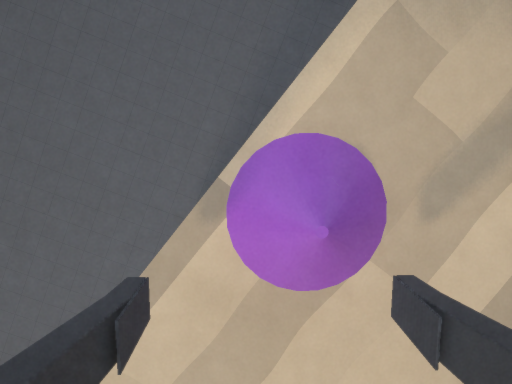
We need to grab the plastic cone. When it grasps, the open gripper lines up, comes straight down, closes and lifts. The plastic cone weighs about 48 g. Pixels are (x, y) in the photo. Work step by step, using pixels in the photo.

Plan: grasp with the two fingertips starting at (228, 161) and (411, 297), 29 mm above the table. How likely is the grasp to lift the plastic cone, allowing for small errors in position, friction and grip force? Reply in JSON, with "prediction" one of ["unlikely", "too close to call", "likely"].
Way in: clear.
The fingers overlap it by 5 mm from their tips.
They meet a corner or a slope.
That's too steep for friction to hold.
Answer: {"prediction": "unlikely"}
